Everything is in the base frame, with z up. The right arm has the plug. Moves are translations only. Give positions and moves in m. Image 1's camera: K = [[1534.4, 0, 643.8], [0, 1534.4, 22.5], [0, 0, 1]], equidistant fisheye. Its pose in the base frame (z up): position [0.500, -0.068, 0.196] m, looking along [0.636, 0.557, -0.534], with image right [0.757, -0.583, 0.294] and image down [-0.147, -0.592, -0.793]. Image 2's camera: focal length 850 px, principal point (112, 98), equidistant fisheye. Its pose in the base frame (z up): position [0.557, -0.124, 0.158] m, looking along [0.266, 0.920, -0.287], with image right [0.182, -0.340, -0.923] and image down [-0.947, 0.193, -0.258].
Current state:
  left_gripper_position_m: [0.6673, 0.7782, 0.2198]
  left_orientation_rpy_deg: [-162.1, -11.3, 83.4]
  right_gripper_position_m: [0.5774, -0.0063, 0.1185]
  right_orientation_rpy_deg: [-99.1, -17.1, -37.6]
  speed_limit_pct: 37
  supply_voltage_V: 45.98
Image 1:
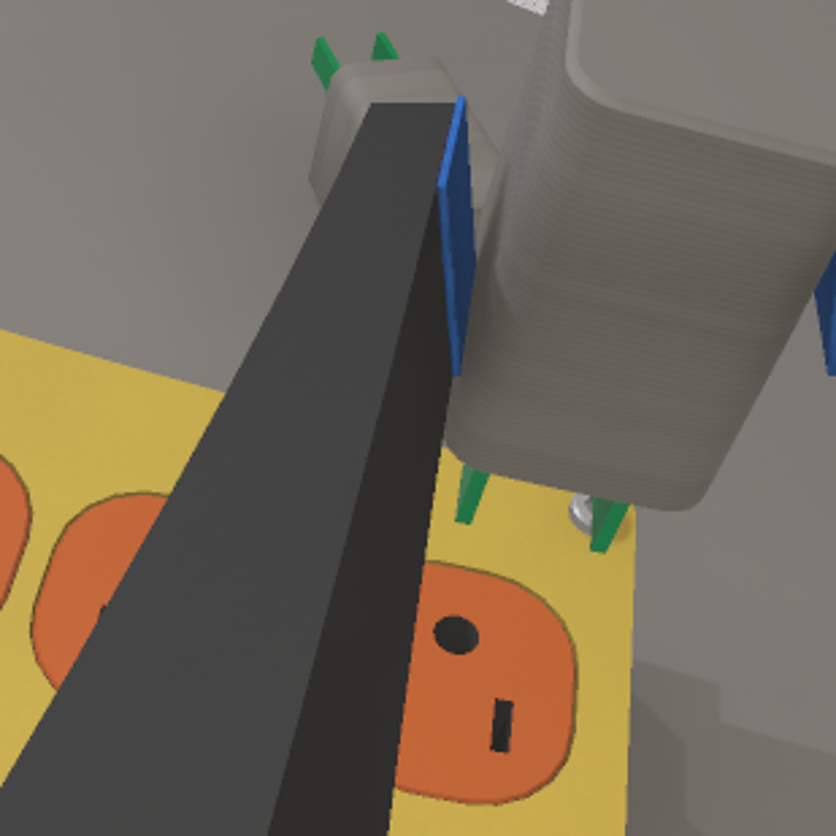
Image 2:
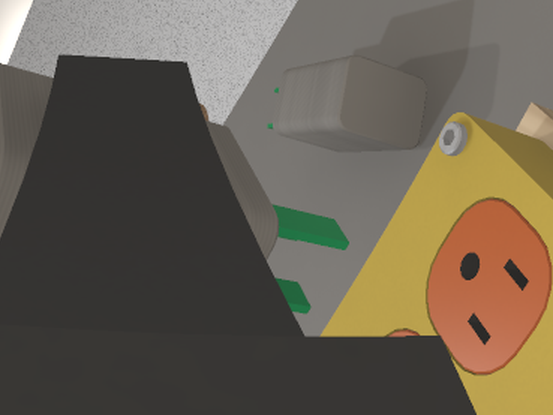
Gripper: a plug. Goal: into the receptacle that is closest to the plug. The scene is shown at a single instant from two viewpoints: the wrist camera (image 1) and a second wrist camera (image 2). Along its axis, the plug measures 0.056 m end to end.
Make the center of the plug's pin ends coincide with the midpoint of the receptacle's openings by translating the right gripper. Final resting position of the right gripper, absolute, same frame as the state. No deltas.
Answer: [0.5772, -0.0065, 0.0792]
